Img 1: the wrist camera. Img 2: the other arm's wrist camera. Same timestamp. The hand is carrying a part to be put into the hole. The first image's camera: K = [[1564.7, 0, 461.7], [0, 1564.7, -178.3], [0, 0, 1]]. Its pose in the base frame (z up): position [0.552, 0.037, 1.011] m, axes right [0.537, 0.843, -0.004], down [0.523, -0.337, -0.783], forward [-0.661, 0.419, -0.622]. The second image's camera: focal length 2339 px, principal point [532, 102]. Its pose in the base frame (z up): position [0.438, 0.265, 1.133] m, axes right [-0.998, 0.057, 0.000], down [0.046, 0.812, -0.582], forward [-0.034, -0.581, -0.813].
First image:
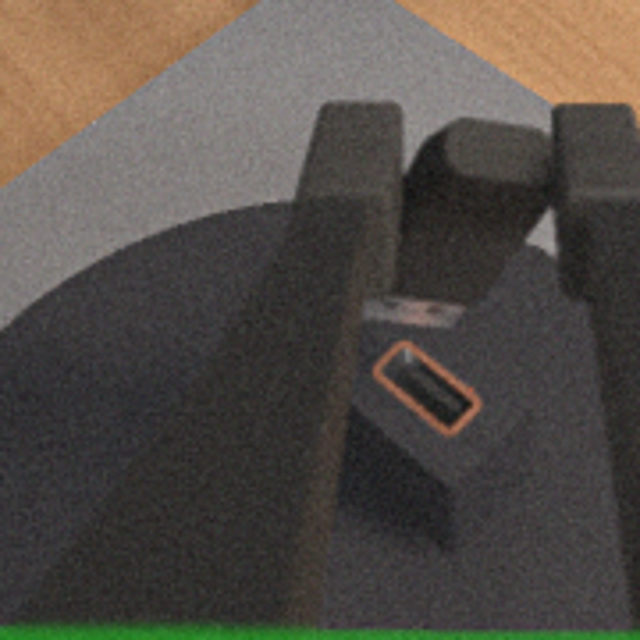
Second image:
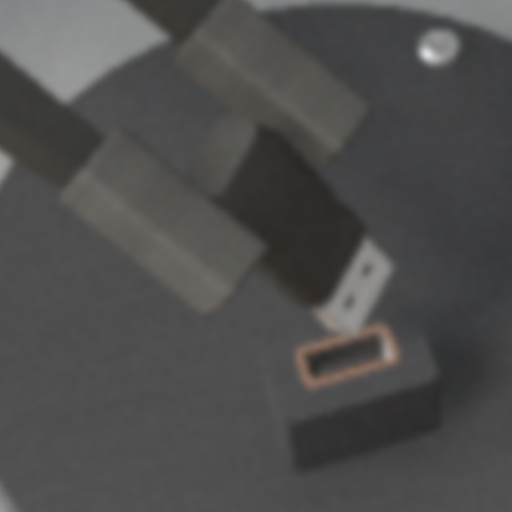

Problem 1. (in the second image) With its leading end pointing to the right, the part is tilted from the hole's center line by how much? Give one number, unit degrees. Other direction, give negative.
20

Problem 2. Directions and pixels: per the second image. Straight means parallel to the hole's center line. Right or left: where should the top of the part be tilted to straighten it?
right

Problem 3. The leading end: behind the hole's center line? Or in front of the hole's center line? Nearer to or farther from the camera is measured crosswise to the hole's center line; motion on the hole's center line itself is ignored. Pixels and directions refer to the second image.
Behind

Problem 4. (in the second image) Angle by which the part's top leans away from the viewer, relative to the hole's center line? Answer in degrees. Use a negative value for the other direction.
-3

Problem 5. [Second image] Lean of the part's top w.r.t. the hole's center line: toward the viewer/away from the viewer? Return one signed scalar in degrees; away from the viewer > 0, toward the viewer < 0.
-3

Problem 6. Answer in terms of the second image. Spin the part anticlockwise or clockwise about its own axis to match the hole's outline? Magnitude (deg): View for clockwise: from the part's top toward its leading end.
Clockwise, 41°

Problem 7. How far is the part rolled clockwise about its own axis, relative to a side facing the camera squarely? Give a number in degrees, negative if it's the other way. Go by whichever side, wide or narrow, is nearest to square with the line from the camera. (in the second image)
-20
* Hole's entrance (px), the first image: [426, 387]
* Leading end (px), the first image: [403, 305]
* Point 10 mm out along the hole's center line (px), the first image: [424, 342]
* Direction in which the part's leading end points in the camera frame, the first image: [-0.24, 0.58, 0.78]
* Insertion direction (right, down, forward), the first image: [0.00, 0.78, 0.62]
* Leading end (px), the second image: [361, 297]
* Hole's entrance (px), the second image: [346, 355]
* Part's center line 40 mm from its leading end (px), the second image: [239, 173]
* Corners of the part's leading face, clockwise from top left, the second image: [369, 256], [394, 265], [354, 338], [329, 328]
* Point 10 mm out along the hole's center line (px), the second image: [342, 321]
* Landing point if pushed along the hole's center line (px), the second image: [367, 348]
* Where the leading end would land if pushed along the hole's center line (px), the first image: [406, 372]

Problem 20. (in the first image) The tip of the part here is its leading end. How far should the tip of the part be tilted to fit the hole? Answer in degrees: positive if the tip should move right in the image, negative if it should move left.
+13°

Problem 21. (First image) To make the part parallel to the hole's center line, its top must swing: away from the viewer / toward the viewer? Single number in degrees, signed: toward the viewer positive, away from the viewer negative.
-15

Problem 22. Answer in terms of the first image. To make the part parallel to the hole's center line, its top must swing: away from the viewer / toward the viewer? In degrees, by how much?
Away, 15°
